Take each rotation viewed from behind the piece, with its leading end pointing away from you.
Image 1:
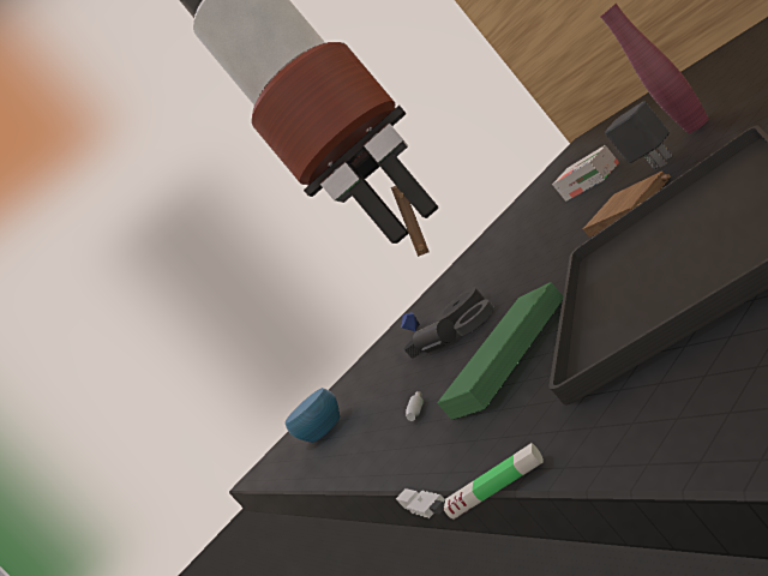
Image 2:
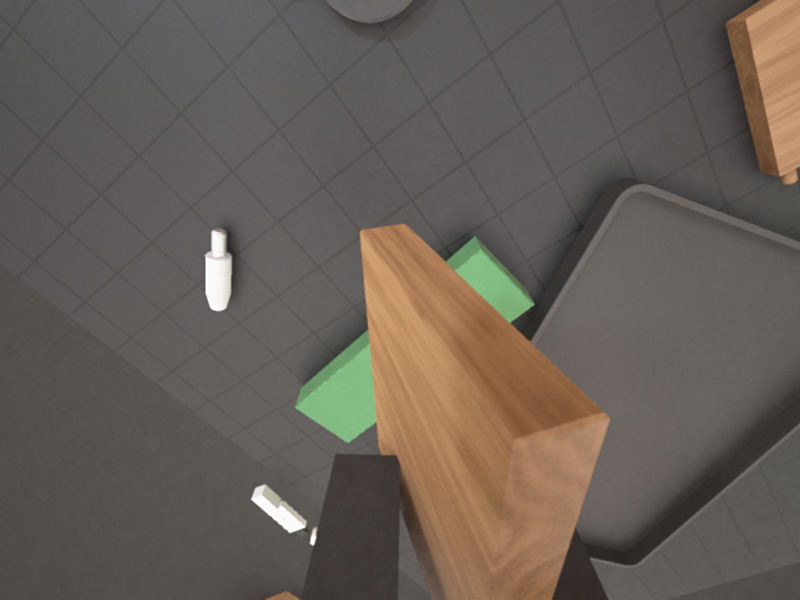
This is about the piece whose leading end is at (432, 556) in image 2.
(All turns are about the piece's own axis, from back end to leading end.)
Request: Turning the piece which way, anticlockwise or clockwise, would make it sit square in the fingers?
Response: clockwise
